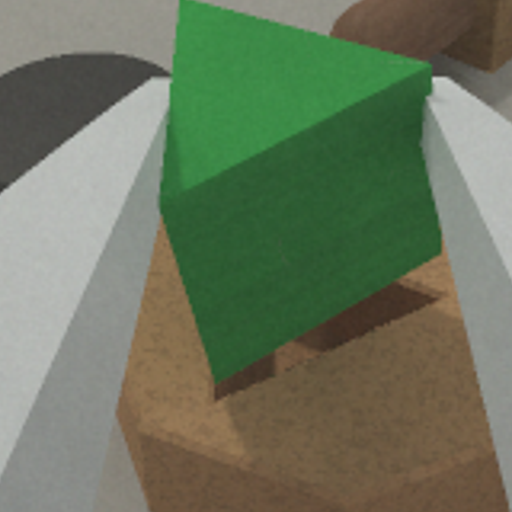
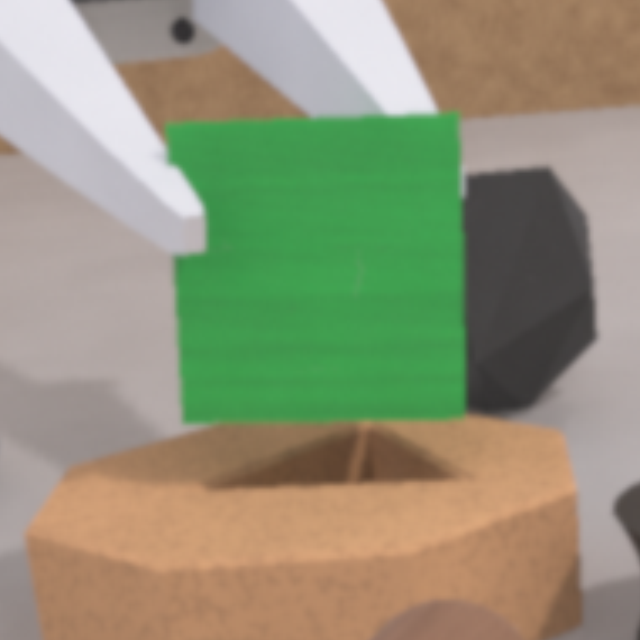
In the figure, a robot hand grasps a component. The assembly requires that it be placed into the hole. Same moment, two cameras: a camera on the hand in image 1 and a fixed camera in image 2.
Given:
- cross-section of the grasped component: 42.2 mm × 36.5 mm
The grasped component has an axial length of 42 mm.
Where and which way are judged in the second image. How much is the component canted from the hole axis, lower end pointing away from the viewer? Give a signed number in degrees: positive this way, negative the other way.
-10.1
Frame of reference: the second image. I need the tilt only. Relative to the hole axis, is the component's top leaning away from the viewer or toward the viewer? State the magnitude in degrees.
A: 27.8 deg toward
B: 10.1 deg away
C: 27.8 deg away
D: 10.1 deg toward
B
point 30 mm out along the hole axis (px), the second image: x=322, y=261
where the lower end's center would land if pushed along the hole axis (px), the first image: x=293, y=295
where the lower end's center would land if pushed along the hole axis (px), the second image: x=342, y=461
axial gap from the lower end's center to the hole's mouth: 7 mm
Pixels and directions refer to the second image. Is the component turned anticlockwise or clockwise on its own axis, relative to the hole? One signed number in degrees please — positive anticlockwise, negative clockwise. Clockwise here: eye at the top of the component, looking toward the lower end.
0.0
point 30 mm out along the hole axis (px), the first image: x=292, y=156
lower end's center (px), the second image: x=338, y=417
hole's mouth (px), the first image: x=294, y=296
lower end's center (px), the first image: x=293, y=266
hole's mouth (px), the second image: x=342, y=461
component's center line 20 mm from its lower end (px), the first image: x=277, y=185
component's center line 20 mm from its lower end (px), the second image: x=333, y=280
